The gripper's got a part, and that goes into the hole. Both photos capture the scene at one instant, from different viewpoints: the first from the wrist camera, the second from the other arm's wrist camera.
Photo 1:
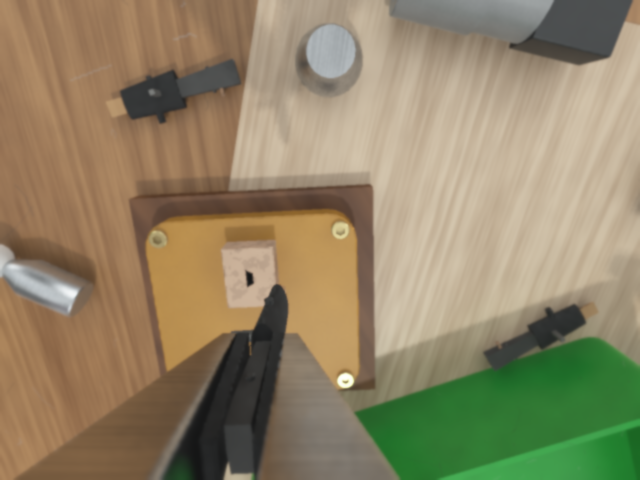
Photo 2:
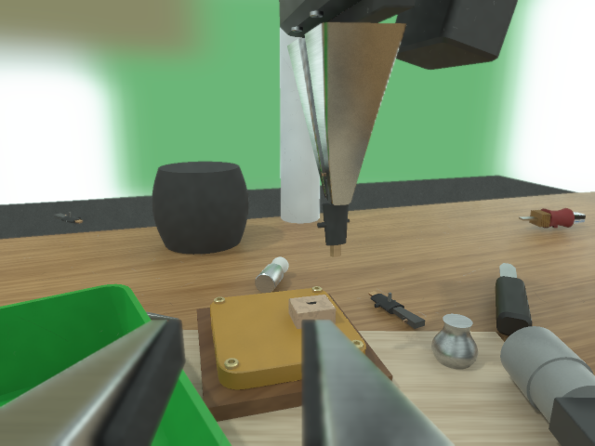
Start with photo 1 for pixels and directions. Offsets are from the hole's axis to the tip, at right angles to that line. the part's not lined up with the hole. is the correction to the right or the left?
to the left

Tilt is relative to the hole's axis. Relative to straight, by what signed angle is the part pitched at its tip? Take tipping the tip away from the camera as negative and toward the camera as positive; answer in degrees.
+2°

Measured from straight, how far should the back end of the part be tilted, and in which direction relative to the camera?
2°, toward the camera

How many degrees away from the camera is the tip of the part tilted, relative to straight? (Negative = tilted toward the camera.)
-2°

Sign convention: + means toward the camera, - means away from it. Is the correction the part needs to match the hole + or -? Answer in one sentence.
The correction is -.

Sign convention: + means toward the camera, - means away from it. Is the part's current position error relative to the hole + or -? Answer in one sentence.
The error is +.

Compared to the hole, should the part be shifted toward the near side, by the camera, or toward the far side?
Toward the far side, 12 mm.
